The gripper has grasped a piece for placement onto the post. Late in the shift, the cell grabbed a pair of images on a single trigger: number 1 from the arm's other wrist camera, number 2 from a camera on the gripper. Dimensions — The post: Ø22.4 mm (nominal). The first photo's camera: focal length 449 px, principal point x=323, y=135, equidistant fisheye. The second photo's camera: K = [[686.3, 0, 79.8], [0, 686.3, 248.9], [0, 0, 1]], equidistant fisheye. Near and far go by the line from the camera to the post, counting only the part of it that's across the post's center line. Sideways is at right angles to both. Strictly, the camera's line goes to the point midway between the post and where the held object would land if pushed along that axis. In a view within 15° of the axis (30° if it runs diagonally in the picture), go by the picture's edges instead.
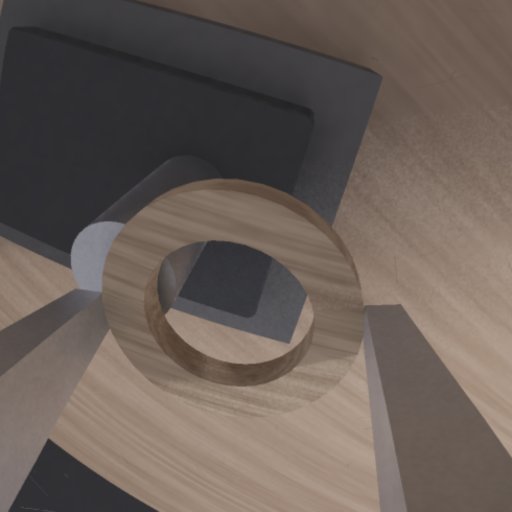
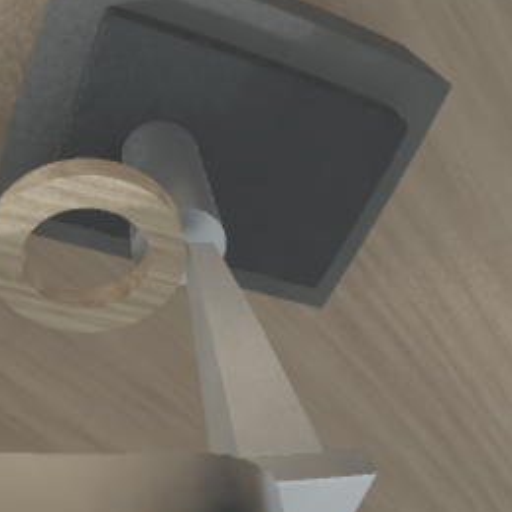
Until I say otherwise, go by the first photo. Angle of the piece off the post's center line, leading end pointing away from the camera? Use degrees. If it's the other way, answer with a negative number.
+3

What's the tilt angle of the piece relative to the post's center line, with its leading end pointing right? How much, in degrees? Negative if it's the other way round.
+2
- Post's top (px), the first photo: x=121, y=275
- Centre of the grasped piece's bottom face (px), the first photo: x=233, y=300
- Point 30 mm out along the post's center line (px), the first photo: x=42, y=376
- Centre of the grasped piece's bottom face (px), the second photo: x=85, y=242
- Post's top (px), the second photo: x=179, y=247
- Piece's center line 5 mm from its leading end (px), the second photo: x=85, y=255
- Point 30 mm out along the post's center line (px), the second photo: x=196, y=332
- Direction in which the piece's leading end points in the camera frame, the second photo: [0.00, -0.62, 0.79]
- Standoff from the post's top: 1.5 mm
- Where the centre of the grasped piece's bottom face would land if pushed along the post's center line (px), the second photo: x=85, y=238
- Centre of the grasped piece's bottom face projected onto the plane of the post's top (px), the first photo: x=235, y=296

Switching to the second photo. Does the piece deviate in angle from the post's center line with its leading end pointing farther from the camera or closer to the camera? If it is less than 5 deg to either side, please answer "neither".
neither

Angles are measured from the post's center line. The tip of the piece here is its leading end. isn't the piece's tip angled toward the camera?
yes
